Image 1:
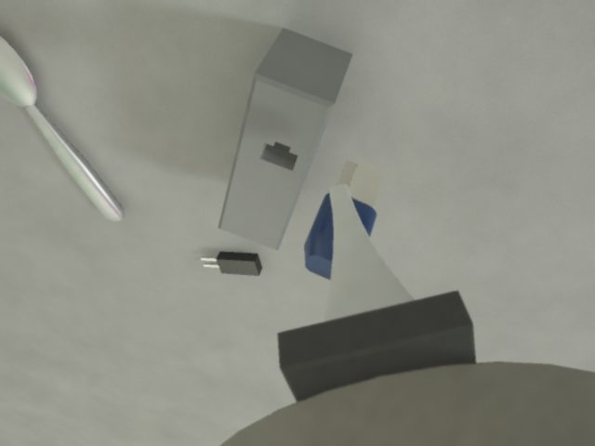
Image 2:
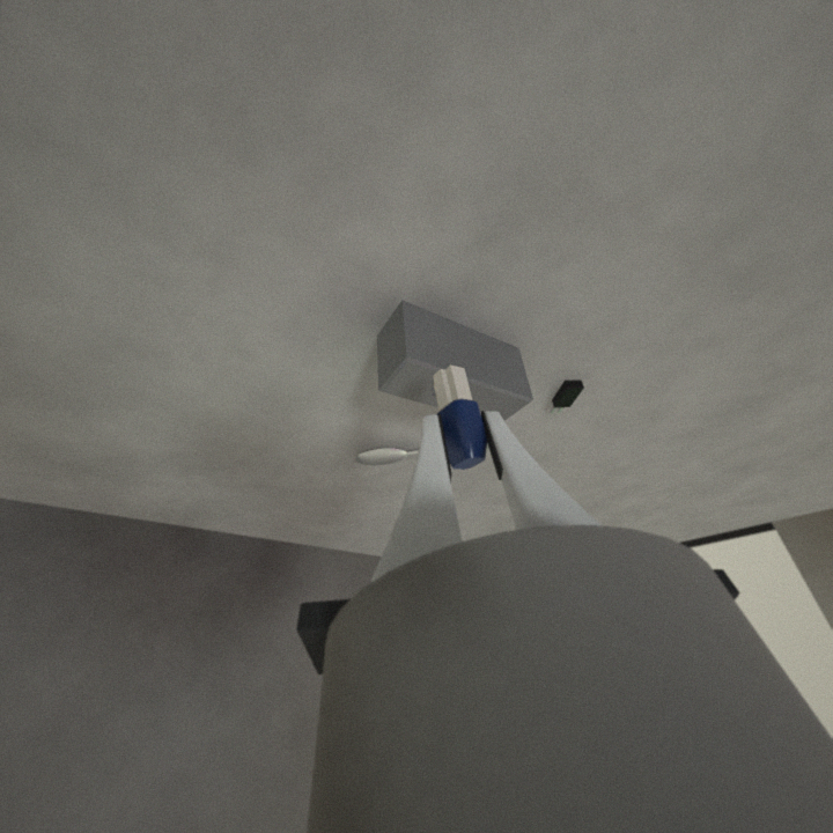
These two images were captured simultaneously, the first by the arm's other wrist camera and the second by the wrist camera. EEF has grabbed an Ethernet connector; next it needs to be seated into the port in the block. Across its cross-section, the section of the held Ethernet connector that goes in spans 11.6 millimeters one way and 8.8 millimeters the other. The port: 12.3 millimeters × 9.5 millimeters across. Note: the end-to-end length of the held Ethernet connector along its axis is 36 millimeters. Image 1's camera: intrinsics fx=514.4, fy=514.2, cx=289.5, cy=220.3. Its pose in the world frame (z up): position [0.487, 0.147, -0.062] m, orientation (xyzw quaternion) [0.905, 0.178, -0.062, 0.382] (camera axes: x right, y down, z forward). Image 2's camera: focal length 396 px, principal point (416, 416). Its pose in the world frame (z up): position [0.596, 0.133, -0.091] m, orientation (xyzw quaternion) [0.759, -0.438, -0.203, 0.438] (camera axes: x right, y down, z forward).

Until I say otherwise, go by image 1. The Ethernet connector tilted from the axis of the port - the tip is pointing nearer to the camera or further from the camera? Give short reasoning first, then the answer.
If it were straight, the Ethernet connector would be seen about 38° from end-on
It's seen about 45° from end-on
Its tail end leans 45 - 38 = 7° further from the camera, so its tip points nearer to the camera
Final answer: Nearer

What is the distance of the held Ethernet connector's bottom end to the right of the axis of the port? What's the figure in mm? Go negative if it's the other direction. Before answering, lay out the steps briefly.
Tip at (361, 174), port at (278, 157)
Gap along the axis ≈ 16.0 mm
Pushed straight in, it lands at (369, 143)
Its miss has a component of 80.8 px to the right
Scale that way ≈ 3.0 px/mm
Offset = 80.8 / 3.0 = 26.9 mm
Final answer: 26.9

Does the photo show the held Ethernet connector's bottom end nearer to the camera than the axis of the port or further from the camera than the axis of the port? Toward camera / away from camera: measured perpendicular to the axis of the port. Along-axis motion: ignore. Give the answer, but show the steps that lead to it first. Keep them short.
Image 1: tip at (361, 174), port at (278, 157)
Image 2: tip at (448, 374), port at (444, 389)
Let g be the gap along the axis, d the offset away from image 1's camera, and s the offset to the right in image 1
s ≈ 26.9 mm
In image 1 it looks -5.8 mm out along the axis: 0.64 g + 0.77 d - 0.09 s = -5.8
In image 2 it looks 2.4 mm across the axis (right is positive): 0.79 d + 0.61 s = 2.4
Solving: g = 16.1 mm, d = -17.7 mm
Final answer: Nearer

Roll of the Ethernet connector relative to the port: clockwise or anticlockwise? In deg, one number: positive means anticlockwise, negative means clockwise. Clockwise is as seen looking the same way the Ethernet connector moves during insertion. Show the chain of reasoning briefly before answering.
Across its tip, its midline runs from (343, 166) to (379, 181)
Matched to the port, that would run from (343, 166) to (379, 181)
So it's rolled about 0°
Final answer: 0
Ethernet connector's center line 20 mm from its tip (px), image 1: (343, 223)
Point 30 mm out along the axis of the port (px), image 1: (252, 214)
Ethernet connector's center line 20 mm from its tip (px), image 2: (459, 421)
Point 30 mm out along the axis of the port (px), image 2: (451, 445)
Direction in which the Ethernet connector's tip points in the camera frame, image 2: [-0.16, -0.89, 0.43]
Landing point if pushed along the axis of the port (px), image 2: (443, 343)
